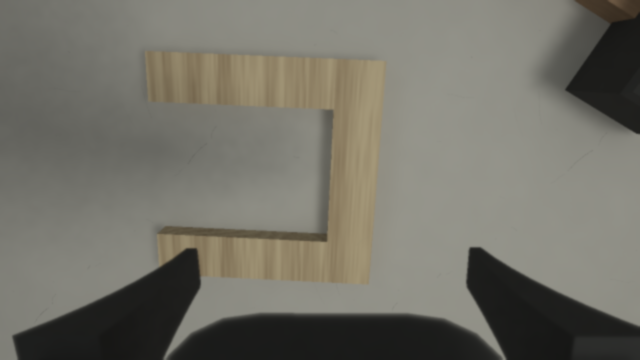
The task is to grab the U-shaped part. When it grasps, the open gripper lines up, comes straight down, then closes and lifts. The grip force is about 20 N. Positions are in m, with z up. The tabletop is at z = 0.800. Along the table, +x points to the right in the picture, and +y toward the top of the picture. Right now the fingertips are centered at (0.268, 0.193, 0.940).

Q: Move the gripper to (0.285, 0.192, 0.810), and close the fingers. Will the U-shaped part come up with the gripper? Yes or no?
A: Yes

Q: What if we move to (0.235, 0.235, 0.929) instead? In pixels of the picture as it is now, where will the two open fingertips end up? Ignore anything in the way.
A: (103, 140) and (369, 137)

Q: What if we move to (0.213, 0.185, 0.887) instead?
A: (120, 229) and (311, 228)

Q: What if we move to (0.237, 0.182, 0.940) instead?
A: (113, 292) and (373, 292)

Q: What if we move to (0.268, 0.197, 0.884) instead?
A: (235, 204) and (429, 203)
